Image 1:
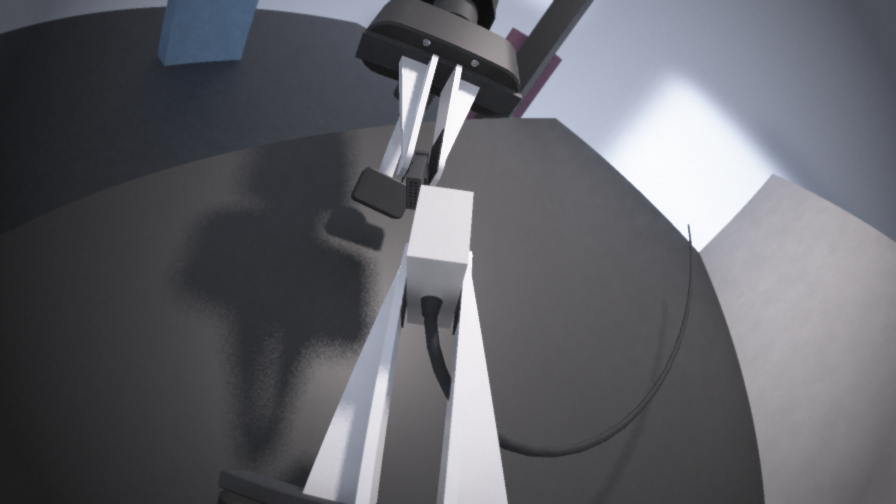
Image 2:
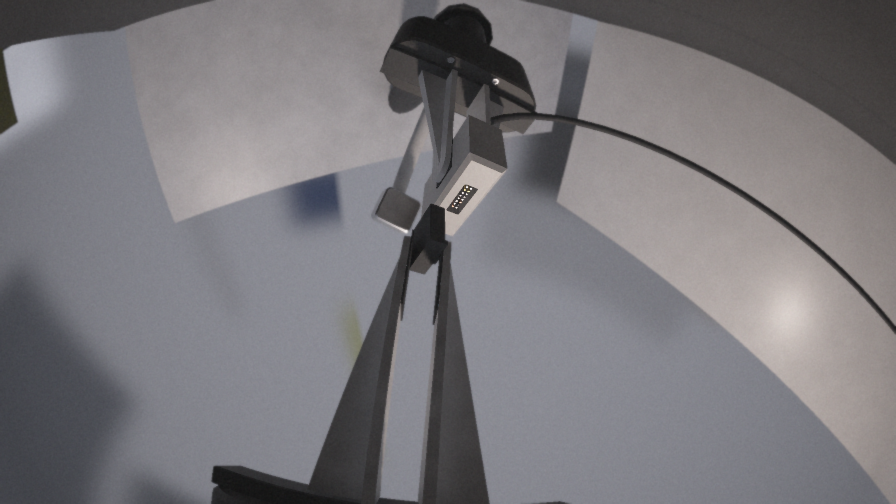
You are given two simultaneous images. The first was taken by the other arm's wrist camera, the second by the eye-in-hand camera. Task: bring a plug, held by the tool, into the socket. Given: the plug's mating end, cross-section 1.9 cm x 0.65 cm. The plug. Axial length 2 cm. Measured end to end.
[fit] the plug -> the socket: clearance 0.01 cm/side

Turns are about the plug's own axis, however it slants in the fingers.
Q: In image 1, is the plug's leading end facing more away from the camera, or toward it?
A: toward

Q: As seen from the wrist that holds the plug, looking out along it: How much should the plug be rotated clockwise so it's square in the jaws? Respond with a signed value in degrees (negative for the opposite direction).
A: -19.9

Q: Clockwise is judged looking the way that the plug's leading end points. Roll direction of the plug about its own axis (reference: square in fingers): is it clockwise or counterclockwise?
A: clockwise
